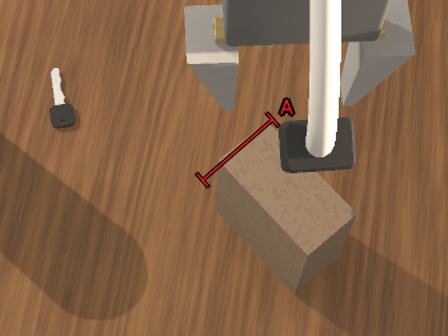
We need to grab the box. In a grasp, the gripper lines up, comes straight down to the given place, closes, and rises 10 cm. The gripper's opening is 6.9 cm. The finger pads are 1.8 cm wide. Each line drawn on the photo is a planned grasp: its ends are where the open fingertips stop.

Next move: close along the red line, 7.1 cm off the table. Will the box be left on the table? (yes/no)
no
